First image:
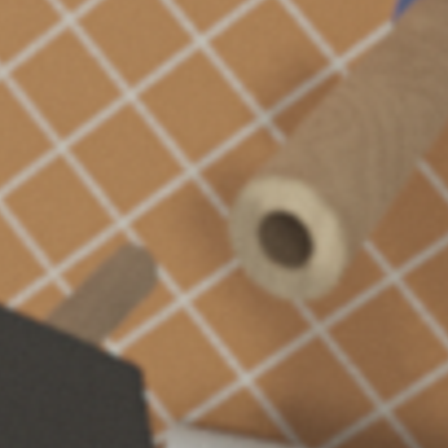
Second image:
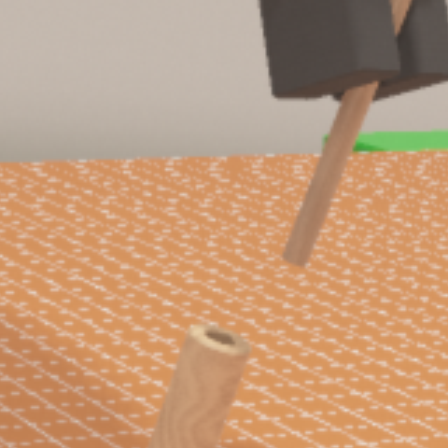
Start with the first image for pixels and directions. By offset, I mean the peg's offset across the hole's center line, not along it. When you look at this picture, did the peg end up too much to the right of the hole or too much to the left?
left

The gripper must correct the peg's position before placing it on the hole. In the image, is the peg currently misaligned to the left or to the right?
To the left

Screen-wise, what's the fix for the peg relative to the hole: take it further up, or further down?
Take it further down on the screen.

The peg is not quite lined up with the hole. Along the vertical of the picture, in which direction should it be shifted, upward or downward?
Downward
